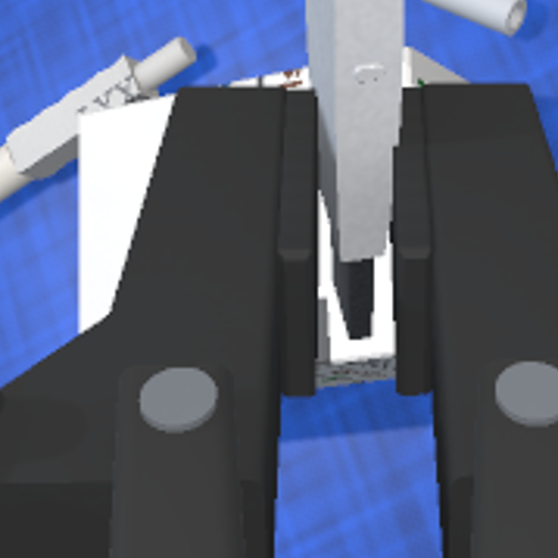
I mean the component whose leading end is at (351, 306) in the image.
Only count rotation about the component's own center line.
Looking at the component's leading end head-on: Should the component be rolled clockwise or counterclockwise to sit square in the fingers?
counterclockwise
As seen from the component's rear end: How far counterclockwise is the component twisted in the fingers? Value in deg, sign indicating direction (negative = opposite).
11
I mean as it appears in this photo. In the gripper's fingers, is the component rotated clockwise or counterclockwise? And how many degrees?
counterclockwise, 11°
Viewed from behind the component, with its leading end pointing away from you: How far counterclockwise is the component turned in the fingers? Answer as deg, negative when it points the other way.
11
